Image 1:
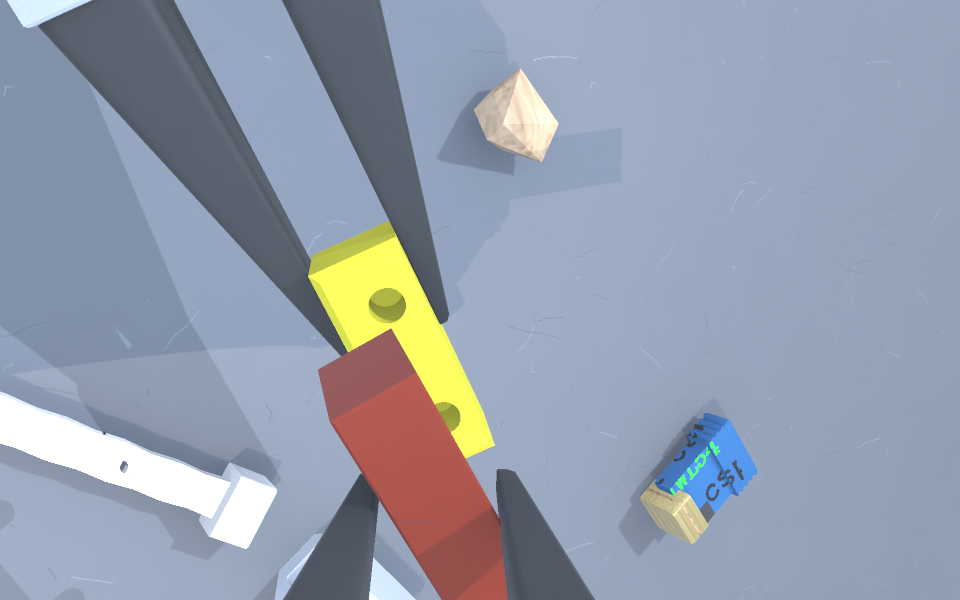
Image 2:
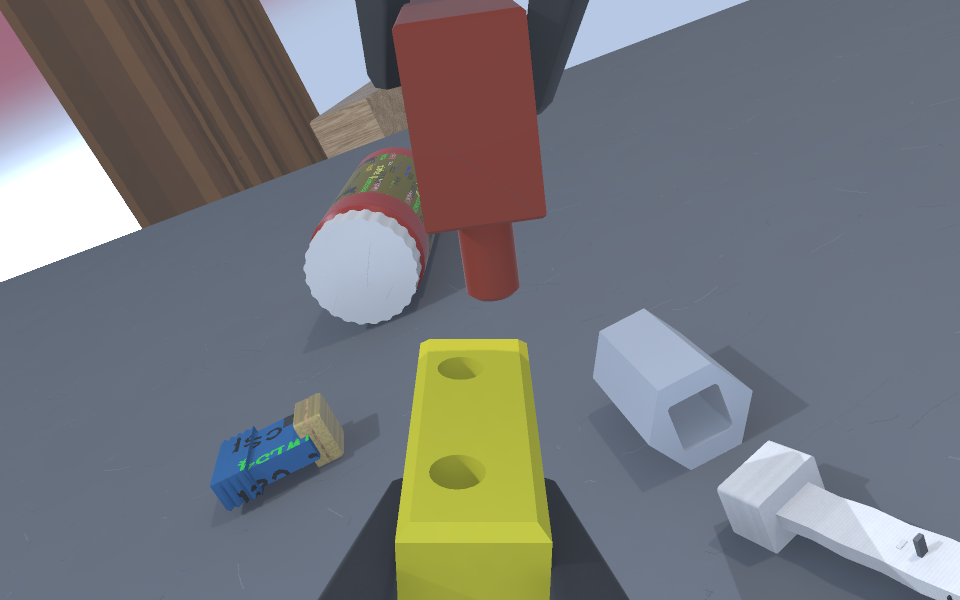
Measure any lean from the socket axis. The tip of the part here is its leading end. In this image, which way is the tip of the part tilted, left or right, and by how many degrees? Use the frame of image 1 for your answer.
Left, 7 degrees

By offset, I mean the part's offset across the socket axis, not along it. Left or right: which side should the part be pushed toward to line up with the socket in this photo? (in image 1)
right

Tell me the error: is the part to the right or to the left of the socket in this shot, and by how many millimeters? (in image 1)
To the left, 4 millimeters

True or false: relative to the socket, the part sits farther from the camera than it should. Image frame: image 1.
True

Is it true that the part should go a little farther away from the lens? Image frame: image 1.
No

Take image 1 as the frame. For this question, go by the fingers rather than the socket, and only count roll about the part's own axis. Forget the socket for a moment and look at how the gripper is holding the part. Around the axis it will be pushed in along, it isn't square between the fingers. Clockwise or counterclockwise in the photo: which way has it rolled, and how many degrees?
counterclockwise, 27 degrees

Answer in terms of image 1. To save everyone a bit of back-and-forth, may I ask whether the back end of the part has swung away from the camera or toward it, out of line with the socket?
Toward

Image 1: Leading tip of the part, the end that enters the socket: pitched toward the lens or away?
Away

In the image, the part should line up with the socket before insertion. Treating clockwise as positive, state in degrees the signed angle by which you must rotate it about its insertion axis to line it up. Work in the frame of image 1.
+3°

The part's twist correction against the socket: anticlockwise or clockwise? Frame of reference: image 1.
The twist correction is clockwise.
